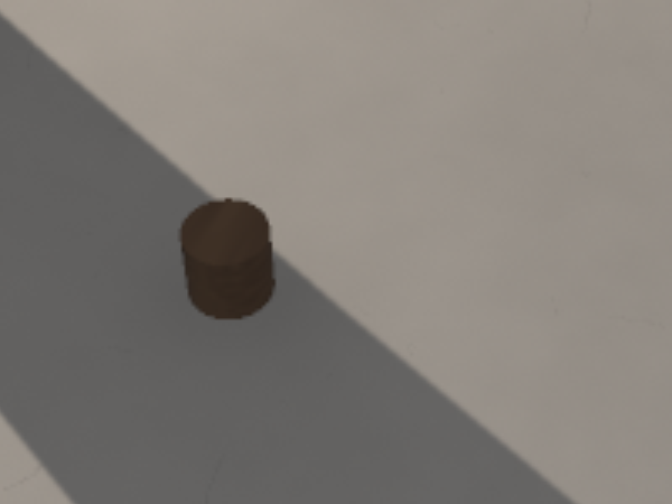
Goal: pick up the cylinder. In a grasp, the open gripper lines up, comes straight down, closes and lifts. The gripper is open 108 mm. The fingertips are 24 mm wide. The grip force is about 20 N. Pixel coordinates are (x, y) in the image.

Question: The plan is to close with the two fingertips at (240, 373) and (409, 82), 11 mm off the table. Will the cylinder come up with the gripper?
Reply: No
